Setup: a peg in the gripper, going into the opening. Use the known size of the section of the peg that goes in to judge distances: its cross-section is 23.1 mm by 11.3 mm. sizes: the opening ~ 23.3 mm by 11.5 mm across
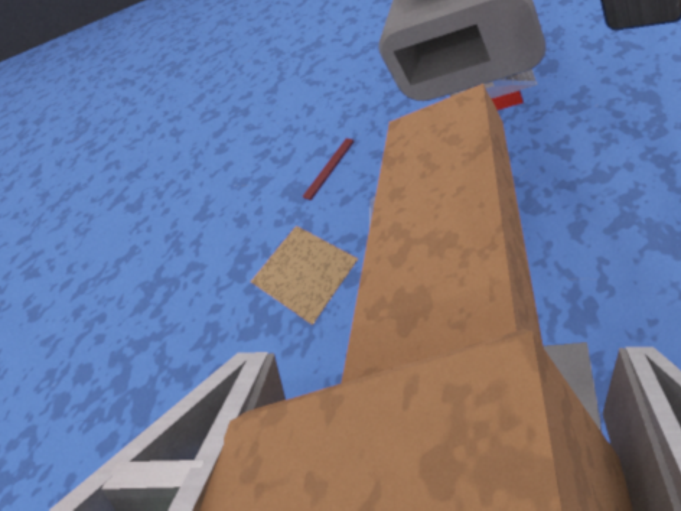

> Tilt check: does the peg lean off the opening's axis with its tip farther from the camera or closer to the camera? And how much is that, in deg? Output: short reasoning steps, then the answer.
Tip at (446, 121)
50 mm back along its center line: (446, 346)
If it were straight, that would be at (434, 354)
The difference has a component of 7.7 px closer to the camera
At about 3.82 px/mm, that's 7.7 / 3.82 = 2.0 mm
Its rear end leans asin(2.0 / 50) = 2° that way, so its tip points farther from the camera
Answer: 2 deg farther
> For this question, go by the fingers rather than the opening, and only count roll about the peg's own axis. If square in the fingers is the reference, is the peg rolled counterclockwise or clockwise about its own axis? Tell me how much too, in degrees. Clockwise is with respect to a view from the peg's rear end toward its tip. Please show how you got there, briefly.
Across its tip, its midline runs from (401, 139) to (493, 103)
Square in the fingers, that would run from (395, 121) to (497, 121)
So it's rolled about 26° counterclockwise
Answer: 26 deg counterclockwise
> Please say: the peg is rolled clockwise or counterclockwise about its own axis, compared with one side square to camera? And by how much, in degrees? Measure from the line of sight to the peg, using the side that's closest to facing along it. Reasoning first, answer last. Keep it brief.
Across its tip, its midline runs from (401, 139) to (493, 103)
Square to the camera, that would run from (395, 121) to (497, 121)
So it's rolled about 26° counterclockwise
Answer: 26 deg counterclockwise
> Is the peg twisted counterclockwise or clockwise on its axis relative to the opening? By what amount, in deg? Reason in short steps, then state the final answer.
Across its tip, its midline runs from (401, 139) to (493, 103)
Matched to the opening, that would run from (399, 136) to (494, 106)
So it's rolled about 5° counterclockwise
Answer: 5 deg counterclockwise
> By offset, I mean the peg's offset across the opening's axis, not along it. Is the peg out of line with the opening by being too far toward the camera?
No
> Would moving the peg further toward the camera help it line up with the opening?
Yes
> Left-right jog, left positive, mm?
2.0 mm
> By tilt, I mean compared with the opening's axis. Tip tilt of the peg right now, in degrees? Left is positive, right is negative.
+2°
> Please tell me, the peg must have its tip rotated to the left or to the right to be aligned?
To the right.
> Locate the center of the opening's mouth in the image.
(442, 56)
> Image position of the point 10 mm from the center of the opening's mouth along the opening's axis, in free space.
(440, 76)
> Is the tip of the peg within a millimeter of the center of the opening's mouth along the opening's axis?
no
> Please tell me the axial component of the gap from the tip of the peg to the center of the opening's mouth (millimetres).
23.0
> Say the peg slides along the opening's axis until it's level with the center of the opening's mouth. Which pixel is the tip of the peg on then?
(449, 68)
